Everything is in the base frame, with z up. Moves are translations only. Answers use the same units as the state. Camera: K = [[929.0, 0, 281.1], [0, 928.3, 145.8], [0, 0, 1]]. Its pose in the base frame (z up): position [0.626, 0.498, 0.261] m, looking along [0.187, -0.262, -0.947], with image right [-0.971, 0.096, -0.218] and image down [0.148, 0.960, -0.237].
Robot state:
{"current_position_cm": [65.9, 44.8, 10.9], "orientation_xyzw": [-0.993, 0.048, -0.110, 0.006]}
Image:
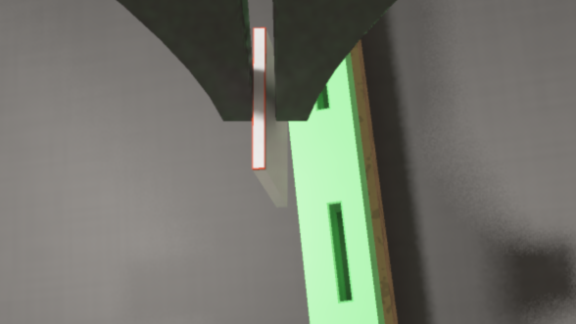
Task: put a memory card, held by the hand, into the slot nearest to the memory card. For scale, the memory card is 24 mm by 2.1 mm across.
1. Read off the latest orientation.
[-0.993, 0.048, -0.110, 0.006]
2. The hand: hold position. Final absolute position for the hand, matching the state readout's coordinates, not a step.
[65.9, 44.8, 10.9]
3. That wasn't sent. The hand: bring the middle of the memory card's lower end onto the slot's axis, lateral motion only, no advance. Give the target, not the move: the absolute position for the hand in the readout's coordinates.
[65.9, 46.0, 10.9]
